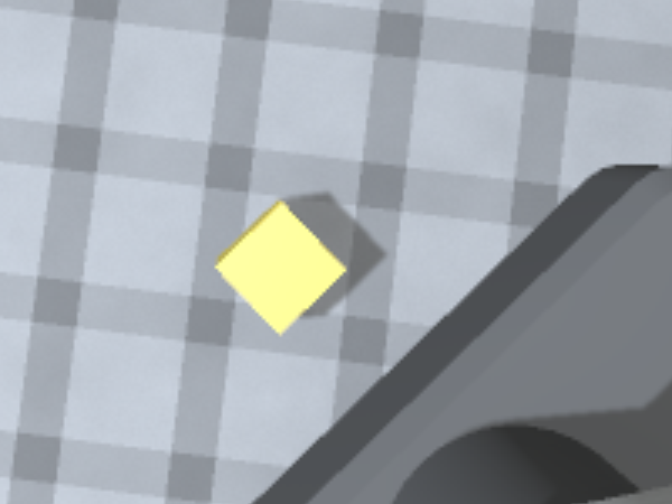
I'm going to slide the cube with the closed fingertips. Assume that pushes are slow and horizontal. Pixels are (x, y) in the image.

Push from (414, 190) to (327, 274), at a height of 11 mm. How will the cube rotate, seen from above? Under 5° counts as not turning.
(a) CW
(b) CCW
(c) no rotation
a
